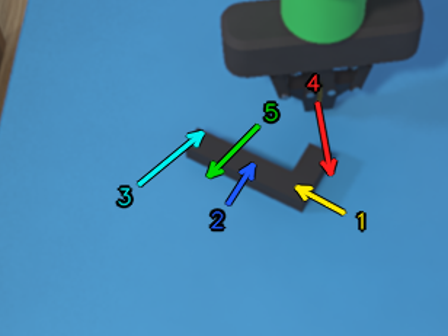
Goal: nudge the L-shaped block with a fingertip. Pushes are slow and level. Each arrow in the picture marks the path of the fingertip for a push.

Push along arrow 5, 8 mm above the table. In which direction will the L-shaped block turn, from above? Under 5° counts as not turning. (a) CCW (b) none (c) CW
a
